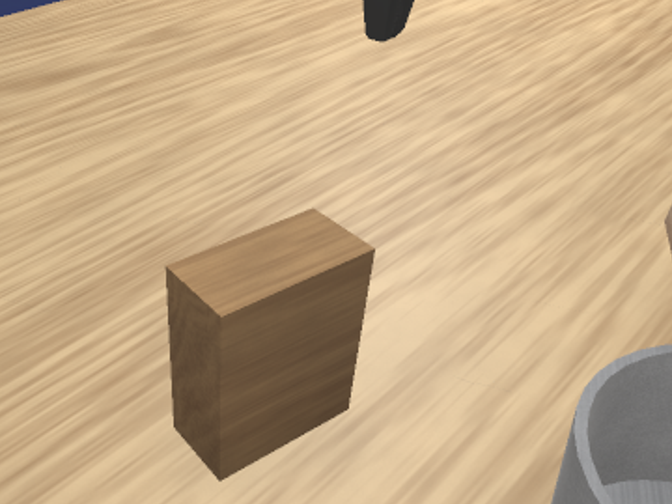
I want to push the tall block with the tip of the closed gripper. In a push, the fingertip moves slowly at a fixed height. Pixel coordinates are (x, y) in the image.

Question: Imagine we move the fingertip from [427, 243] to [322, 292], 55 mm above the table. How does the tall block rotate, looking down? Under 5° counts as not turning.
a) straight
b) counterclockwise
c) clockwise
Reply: a
